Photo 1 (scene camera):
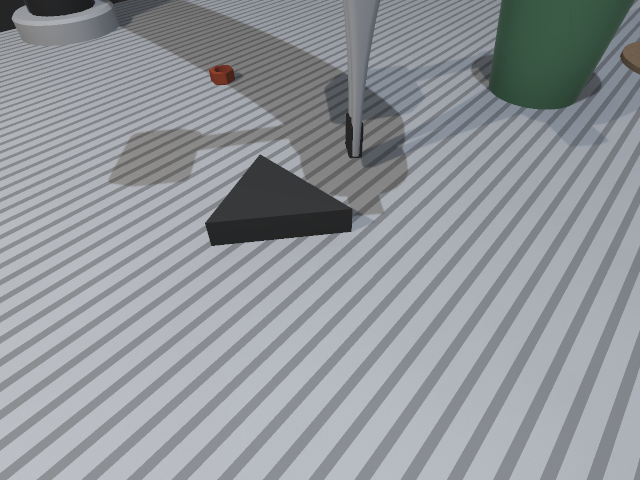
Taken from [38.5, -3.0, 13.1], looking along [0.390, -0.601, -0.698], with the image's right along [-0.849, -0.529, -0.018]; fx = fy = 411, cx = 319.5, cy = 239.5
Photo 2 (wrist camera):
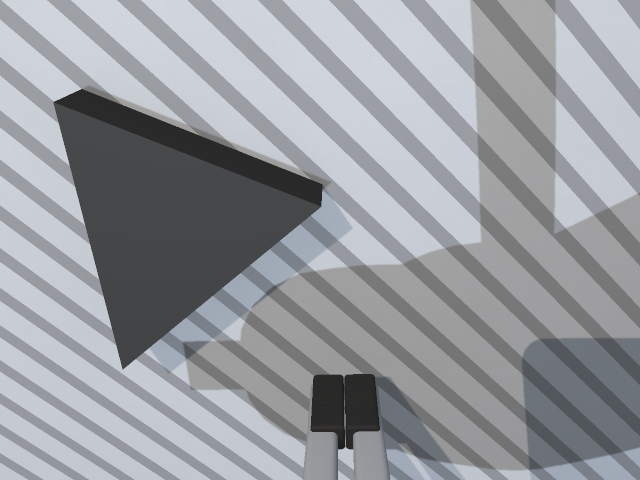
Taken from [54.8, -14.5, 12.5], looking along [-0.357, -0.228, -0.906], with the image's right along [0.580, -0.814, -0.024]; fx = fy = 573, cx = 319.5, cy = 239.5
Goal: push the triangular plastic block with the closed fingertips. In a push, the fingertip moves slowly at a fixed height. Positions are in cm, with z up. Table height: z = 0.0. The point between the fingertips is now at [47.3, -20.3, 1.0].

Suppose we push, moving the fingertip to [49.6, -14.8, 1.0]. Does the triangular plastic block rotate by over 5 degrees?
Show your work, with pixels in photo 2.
The push goes from [344, 384] to [200, 197].
In photo 2, it goes mostly up.
The center of mass is at [174, 223]. Projected to the push's height, it's at [171, 228].
The push's line passes right of the center of mass.
Pushing up, right of the center of mass, turns it counterclockwise.
Answer: Yes

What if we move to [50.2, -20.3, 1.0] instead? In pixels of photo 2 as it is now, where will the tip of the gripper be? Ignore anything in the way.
[416, 306]

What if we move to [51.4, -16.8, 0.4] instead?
[325, 176]

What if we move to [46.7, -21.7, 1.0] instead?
[372, 424]

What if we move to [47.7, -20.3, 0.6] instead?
[351, 366]
